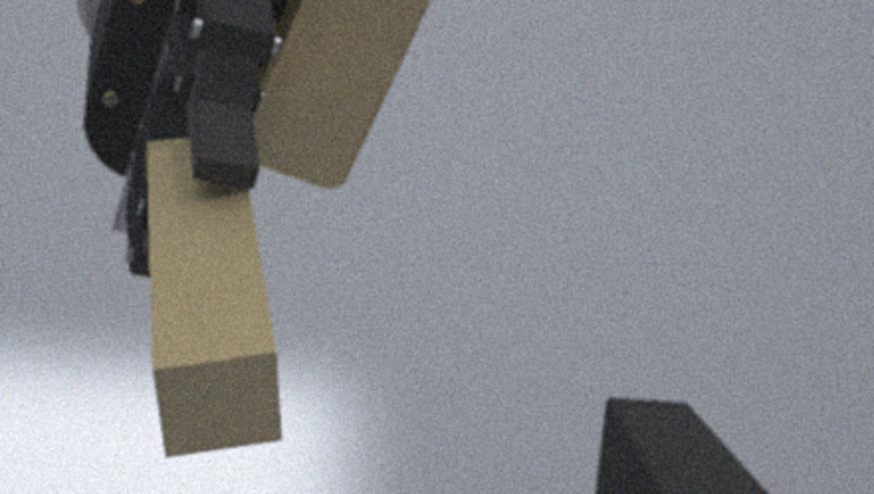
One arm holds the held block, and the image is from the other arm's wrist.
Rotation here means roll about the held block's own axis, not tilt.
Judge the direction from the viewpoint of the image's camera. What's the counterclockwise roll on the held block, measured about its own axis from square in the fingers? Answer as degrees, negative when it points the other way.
20
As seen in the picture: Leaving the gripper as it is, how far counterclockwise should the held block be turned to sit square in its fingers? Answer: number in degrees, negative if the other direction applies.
-20
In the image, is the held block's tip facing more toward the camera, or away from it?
Toward
